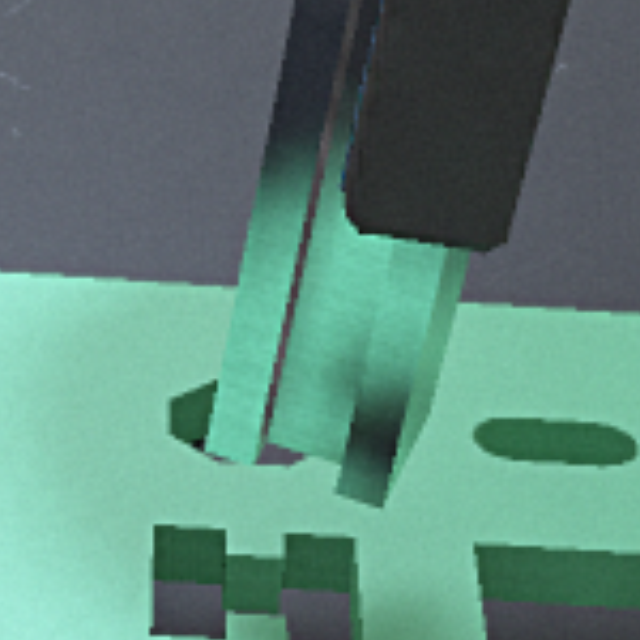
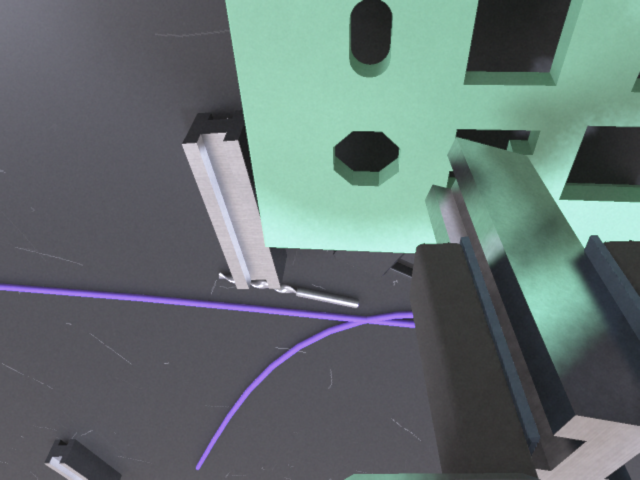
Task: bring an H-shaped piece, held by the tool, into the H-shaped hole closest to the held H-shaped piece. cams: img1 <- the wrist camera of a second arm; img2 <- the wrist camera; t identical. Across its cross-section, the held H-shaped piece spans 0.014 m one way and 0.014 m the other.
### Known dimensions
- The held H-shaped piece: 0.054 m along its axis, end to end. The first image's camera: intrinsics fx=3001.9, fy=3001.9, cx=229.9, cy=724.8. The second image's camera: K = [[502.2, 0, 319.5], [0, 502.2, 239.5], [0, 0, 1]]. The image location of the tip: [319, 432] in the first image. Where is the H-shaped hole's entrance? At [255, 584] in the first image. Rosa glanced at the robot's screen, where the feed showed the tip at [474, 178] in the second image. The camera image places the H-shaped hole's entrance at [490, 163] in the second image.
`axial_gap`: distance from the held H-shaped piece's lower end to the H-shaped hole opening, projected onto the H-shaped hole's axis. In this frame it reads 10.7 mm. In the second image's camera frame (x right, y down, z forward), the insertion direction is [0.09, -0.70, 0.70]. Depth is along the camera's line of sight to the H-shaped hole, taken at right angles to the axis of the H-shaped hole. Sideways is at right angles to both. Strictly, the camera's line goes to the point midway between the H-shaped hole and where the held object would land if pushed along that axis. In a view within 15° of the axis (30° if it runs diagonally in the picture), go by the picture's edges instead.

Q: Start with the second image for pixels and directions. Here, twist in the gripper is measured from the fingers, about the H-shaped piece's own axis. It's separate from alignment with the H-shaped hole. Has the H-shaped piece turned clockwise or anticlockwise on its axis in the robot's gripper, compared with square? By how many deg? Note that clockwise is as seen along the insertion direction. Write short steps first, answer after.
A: Across its tip, its midline runs from [439, 170] to [507, 187]
Square in the fingers, that would run from [436, 179] to [511, 178]
So it's rolled about 17° clockwise
So: clockwise, 17°

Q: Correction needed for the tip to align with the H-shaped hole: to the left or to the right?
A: right

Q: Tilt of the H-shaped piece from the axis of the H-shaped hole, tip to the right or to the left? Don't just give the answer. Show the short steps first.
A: Tip at [474, 178]
50 mm back along its center line: [580, 426]
If it were straight, that would be at [526, 444]
The difference has a component of 57.5 px to the right
At about 9.54 px/mm, that's 57.5 / 9.54 = 6.0 mm
Its back end leans asin(6.0 / 50) = 7° that way, so its tip points to the left
So: left

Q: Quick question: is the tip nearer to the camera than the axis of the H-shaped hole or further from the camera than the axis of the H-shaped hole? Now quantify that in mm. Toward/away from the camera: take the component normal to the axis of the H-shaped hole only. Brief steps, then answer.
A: The second image: tip at [474, 178], H-shaped hole at [490, 163]
The first image: tip at [319, 432], H-shaped hole at [255, 584]
Let g be the gap along the axis, d the offset away from the second image's camera, and s the offset to the right in the second image
s ≈ -3.5 mm
In the second image it looks 2.0 mm out along the axis: 0.61 g + 0.79 d + 0.02 s = 2.0
In the first image it looks 11.9 mm out along the axis: 0.85 g - 0.21 d - 0.49 s = 11.9
Solving: g = 10.6 mm, d = -5.6 mm
So: nearer, 5.6 mm

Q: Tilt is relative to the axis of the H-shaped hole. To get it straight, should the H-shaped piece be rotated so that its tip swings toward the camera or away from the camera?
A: Toward the camera

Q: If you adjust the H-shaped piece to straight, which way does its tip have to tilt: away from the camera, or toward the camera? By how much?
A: Toward the camera, 3 degrees

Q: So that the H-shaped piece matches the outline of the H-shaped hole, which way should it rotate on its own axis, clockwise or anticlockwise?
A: anticlockwise

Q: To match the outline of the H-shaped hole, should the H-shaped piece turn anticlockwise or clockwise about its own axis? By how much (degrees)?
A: anticlockwise, 17°
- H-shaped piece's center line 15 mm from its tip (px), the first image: [357, 264]
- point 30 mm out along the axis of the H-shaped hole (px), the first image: [290, 225]
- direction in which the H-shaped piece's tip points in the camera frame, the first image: [-0.17, 0.75, 0.64]
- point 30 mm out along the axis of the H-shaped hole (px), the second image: [516, 272]
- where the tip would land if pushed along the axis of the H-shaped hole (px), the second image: [467, 145]
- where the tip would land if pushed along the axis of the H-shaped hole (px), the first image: [306, 552]

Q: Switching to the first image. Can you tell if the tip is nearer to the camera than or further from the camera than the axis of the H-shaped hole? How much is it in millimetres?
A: further, 5.5 mm

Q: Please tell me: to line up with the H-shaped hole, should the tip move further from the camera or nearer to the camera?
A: nearer
